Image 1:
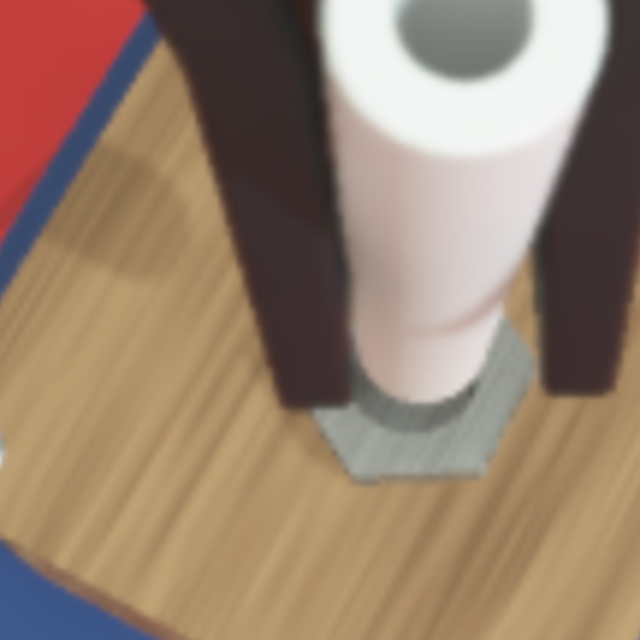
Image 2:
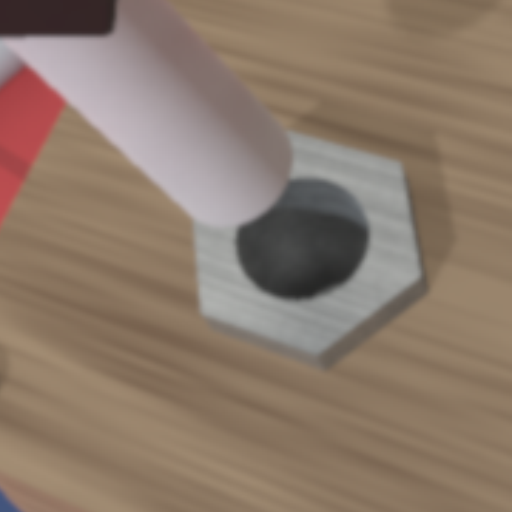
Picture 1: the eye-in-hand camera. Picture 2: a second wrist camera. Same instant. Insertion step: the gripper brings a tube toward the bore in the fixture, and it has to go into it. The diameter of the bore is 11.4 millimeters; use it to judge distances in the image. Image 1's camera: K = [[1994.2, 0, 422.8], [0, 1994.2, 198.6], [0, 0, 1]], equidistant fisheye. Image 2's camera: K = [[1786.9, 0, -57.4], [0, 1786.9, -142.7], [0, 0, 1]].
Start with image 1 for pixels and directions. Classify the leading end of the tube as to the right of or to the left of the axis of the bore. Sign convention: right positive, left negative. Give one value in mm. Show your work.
Tip at (421, 337), bore at (412, 368)
Gap along the axis ≈ 14.7 mm
Pushed straight in, it lands at (426, 390)
Its miss has a component of 11.9 px right
Scale that way ≈ 11.96 px/mm
Offset = 11.9 / 11.96 = 1.0 mm
Final answer: 1.0
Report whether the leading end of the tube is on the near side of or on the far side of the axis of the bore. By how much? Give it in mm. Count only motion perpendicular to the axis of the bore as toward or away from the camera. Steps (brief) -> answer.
Image 1: tip at (421, 337), bore at (412, 368)
Image 2: tip at (232, 166), bore at (301, 237)
Let g be the gap along the axis, d the offset away from image 1's camera, and s the offset to the right in image 1
s ≈ 1.0 mm
In image 1 it looks 2.2 mm out along the axis: 0.29 g + 0.96 d - 0.01 s = 2.2
In image 2 it looks 7.1 mm out along the axis: 0.51 g - 0.22 d - 0.83 s = 7.1
Solving: g = 14.6 mm, d = -2.1 mm
Final answer: Near side, 2.1 mm
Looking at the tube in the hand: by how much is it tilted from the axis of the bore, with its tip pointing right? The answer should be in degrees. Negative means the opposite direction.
-2
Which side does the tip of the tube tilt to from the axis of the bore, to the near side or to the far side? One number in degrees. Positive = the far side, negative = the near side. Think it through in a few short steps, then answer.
If it were straight, the tube would be seen about 17° from end-on
It's seen about 8° from end-on
Its rear end leans 17 - 8 = 9° to the near side, so its tip points to the far side
Final answer: 9
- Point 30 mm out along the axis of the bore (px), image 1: (398, 245)
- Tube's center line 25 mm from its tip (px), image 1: (428, 284)
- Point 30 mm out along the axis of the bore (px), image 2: (201, 42)
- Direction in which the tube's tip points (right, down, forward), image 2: [0.53, 0.54, 0.66]
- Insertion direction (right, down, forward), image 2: [0.38, 0.62, 0.69]
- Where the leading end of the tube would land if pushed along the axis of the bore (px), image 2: (279, 253)
